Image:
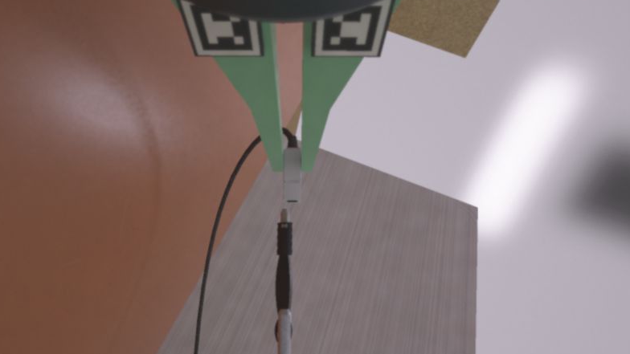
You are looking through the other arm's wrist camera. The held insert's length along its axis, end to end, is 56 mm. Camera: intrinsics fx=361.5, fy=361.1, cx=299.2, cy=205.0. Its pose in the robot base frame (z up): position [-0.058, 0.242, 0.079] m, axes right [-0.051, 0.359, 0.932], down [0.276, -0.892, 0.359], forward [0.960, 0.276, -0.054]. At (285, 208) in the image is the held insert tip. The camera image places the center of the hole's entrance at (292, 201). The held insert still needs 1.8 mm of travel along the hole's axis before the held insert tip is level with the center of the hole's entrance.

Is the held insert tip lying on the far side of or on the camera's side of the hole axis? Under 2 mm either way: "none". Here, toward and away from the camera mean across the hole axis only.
Far side
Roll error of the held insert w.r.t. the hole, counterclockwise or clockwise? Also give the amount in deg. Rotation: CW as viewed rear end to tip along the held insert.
Unclear from this view: somewhere between 23.0° clockwise and 27.0° counterclockwise. I'd look again from closer, or from another side.
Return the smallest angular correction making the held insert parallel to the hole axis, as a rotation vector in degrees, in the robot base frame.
[0, 0, 0]
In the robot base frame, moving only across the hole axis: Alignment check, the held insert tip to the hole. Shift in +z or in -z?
+z
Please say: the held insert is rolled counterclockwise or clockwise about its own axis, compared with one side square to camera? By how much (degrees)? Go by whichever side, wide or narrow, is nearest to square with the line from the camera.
Hard to tell from this view: somewhere between 4.0° counterclockwise and 55.0° counterclockwise. I'd look again from closer, or from another side.
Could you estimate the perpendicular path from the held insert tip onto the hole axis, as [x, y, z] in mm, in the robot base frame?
[-5.8, 1.0, 2.7]
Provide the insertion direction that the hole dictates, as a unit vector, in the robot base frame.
[0.00, 0.93, -0.36]
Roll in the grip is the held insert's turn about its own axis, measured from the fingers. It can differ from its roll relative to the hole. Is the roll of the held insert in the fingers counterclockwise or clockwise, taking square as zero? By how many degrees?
Hard to tell from this view: probably between 31.0° clockwise and 19.0° counterclockwise. I'd look again from closer, or from another side.
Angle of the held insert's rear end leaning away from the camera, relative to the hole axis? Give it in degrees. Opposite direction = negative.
0.0
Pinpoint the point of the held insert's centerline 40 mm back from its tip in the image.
(283, 303)
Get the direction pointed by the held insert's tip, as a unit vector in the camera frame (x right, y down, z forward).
[0.00, -0.96, 0.28]
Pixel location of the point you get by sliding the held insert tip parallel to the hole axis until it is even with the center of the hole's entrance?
(285, 204)
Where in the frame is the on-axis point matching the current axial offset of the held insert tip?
(292, 205)
